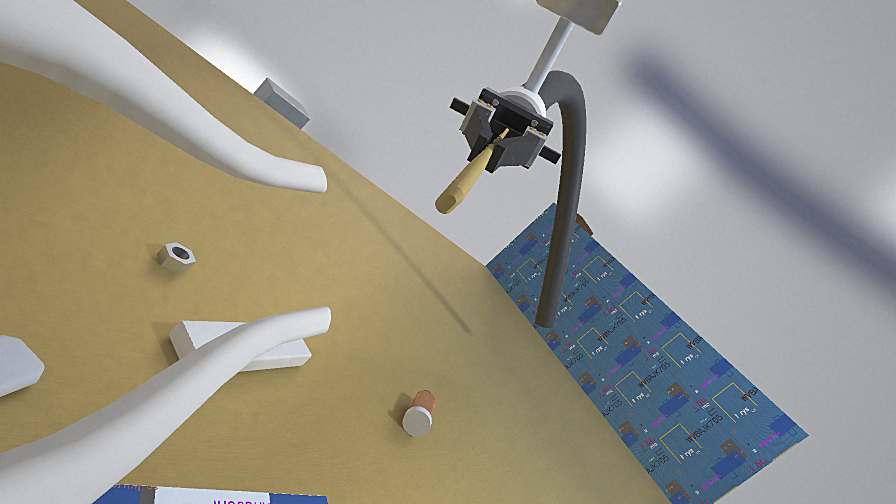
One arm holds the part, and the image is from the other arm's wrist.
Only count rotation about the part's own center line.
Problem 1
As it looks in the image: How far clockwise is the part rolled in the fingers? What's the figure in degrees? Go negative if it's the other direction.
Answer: +19

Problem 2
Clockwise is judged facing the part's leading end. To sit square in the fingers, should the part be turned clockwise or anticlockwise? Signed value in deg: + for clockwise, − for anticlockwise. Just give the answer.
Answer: -19

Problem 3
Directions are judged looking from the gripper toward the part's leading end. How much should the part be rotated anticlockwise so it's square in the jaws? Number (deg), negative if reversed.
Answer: -19
